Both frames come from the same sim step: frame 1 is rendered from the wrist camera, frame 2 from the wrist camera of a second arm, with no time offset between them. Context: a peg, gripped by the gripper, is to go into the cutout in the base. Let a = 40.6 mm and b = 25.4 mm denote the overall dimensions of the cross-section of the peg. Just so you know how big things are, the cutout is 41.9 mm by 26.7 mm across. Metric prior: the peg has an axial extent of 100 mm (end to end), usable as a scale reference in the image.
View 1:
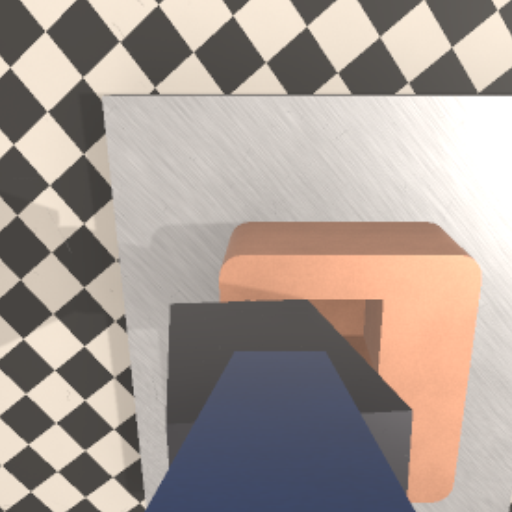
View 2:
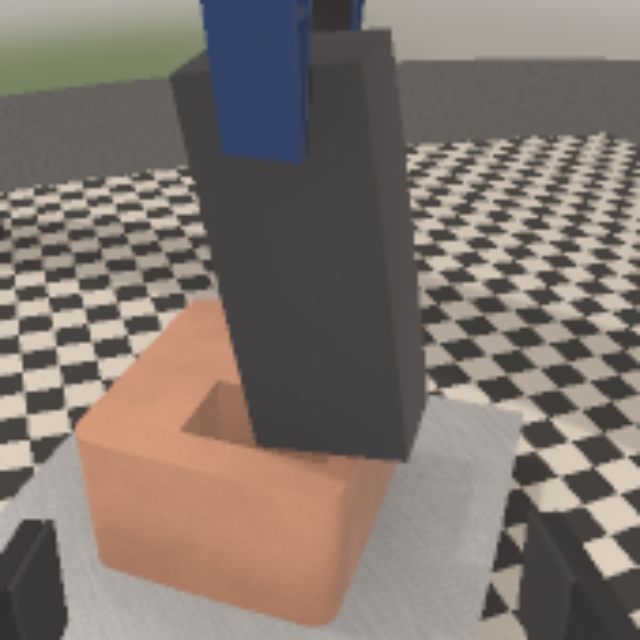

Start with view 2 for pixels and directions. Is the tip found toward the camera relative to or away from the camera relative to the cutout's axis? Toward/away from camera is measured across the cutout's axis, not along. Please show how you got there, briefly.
View 2: tip at (343, 422), cutout at (268, 419)
View 1: tip at (240, 343), cutout at (313, 341)
Let g be the gap along the axis, d the offset away from view 2's camera, and s the offset to the right in view 2
s ≈ 20.6 mm
In view 2 it looks -0.9 mm out along the axis: 0.8 g + 0.59 d - 0.03 s = -0.9
In view 1 it looks -2.3 mm out along the axis: 0.35 g + 0.92 d + 0.16 s = -2.3
Solving: g = 5.7 mm, d = -8.3 mm
Final answer: Toward
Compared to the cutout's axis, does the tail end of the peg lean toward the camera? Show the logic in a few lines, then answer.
If it were straight, the peg would be seen about 53° from end-on
It's seen about 50° from end-on
Its tail end leans 53 - 50 = 3° toward the camera, so its tip points away from the camera
Final answer: Yes
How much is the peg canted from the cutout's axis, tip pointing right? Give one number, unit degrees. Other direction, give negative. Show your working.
Tip at (343, 422)
50 mm back along its center line: (317, 258)
If it were straight, that would be at (352, 251)
The difference has a component of 35.2 px left
At about 4.28 px/mm, that's 35.2 / 4.28 = 8.2 mm
Its tail end leans asin(8.2 / 50) = 9° that way, so its tip points right
Final answer: +9
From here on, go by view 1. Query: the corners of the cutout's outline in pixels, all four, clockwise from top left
(244, 299), (383, 299), (377, 381), (246, 381)
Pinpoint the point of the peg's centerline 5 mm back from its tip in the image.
(242, 347)
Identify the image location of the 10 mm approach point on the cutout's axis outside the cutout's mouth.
(314, 353)
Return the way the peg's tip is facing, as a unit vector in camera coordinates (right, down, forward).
[-0.14, -0.37, 0.92]
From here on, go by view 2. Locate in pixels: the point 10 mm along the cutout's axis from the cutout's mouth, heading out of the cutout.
(267, 390)
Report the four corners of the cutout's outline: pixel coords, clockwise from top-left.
(217, 380), (353, 408), (325, 465), (179, 431)
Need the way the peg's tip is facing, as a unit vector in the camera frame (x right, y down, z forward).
[0.16, 0.82, 0.55]
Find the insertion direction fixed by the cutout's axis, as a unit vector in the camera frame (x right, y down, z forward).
[-0.01, 0.86, 0.52]
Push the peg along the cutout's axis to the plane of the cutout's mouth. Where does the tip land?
(342, 439)
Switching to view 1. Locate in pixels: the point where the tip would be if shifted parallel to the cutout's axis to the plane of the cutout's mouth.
(241, 336)
